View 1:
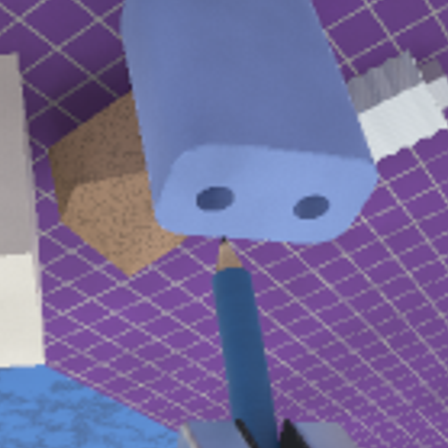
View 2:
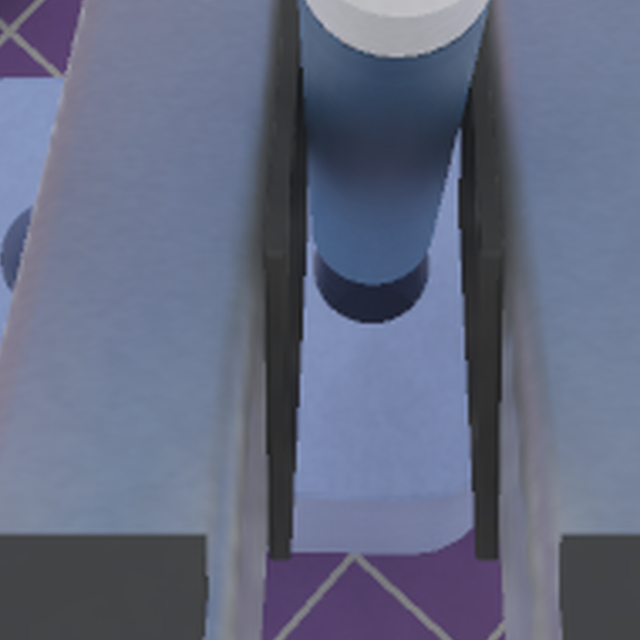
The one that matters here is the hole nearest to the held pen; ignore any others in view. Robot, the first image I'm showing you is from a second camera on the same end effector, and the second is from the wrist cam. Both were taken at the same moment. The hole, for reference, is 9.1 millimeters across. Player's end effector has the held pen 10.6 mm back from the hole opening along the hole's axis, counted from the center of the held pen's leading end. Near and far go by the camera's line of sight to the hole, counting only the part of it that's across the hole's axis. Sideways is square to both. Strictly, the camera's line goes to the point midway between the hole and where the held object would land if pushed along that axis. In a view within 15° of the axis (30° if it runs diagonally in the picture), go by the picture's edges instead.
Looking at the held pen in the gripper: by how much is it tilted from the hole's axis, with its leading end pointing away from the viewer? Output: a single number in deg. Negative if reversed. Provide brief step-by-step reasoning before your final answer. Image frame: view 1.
If it were straight, the held pen would be seen about 55° from end-on
It's seen about 53° from end-on
Its rear end leans 55 - 53 = 2° toward the viewer, so its leading end points away from the viewer
So: 2
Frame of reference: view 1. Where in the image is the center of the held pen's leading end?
[223, 237]
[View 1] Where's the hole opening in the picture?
[215, 199]
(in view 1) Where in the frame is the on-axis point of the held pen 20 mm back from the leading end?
[237, 314]
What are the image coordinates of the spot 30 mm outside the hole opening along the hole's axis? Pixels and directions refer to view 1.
[237, 314]
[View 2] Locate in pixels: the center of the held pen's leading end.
[370, 244]
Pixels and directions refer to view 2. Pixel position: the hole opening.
[371, 265]
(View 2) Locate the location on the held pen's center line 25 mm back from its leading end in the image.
[375, 192]
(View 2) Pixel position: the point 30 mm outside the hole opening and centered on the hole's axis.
[369, 194]
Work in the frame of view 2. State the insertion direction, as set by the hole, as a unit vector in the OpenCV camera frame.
[0.00, 0.27, 0.96]
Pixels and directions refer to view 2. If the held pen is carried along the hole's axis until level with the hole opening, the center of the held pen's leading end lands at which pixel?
[371, 266]
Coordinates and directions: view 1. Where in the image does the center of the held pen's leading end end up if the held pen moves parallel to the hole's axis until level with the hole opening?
[215, 198]
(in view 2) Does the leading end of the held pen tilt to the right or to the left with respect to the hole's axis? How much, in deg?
1° left
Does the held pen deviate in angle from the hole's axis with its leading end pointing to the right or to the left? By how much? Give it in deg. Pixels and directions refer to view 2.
1° left
